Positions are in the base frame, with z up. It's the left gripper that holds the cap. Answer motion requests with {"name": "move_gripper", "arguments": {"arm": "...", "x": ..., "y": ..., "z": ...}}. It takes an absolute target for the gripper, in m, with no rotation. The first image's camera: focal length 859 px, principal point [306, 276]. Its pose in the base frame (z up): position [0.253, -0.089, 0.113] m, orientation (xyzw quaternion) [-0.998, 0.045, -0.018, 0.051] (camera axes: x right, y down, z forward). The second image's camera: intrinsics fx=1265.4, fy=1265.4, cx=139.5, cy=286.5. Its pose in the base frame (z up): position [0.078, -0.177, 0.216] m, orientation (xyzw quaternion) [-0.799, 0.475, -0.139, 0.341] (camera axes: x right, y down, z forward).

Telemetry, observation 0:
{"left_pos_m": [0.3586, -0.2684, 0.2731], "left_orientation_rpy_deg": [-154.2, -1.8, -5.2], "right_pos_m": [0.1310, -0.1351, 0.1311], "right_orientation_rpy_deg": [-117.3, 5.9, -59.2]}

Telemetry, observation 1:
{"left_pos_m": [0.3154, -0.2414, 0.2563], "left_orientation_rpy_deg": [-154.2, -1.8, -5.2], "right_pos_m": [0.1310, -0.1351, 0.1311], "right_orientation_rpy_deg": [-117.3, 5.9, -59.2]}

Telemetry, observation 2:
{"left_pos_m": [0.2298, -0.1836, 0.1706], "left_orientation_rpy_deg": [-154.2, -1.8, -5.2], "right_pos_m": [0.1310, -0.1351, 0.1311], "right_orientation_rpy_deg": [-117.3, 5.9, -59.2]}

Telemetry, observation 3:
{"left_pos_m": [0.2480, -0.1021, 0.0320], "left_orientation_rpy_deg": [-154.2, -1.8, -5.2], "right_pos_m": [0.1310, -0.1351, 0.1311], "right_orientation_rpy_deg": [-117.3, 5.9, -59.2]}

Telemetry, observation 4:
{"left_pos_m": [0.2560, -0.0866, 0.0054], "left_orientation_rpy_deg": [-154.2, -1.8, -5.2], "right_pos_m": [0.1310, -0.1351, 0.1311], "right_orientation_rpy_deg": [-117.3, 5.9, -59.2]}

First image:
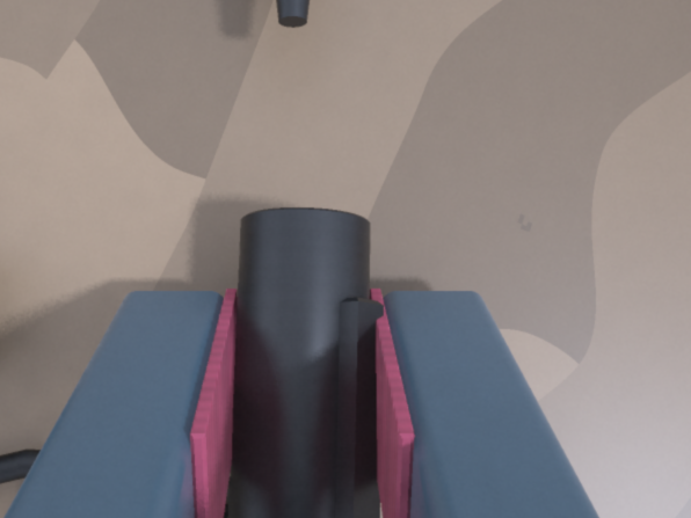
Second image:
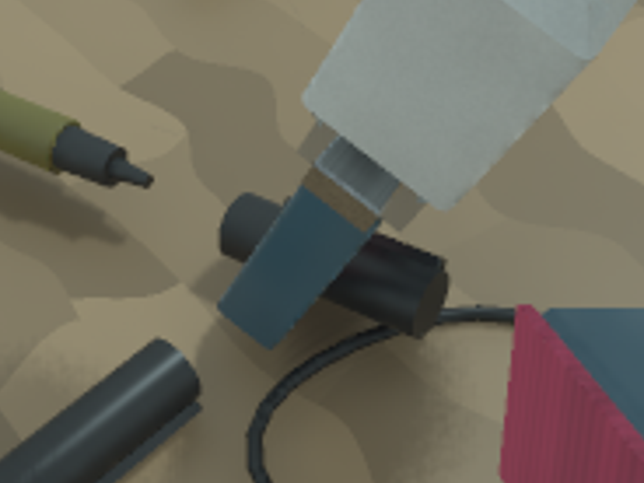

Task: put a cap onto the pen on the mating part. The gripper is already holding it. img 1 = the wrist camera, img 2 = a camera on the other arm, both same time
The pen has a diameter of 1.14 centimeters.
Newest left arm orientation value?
[-154.2, -1.8, -5.2]
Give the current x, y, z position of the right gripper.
[0.1310, -0.1351, 0.1311]
